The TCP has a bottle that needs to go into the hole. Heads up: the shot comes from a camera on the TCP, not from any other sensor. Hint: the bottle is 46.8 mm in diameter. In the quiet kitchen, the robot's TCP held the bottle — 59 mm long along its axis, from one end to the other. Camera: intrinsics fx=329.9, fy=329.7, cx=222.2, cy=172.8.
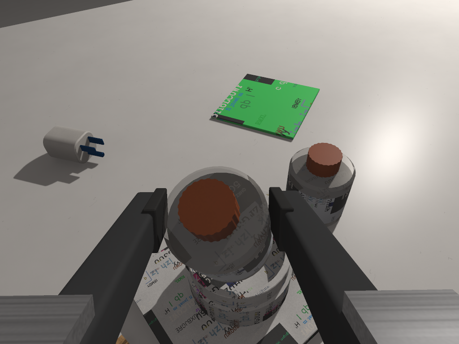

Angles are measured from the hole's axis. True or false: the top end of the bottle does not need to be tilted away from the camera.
False
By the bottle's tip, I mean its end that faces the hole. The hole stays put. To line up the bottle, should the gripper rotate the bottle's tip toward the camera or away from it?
Rotate the tip 20° toward the camera.
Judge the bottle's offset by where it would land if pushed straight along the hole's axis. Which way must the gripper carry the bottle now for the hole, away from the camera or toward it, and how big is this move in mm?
Away from the camera, 4.3 mm.
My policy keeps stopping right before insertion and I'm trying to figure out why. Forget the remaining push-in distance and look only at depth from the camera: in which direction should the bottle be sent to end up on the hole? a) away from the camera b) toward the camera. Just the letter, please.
a
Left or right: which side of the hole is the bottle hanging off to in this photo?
left
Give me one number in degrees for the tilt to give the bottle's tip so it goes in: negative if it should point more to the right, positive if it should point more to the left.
+8°
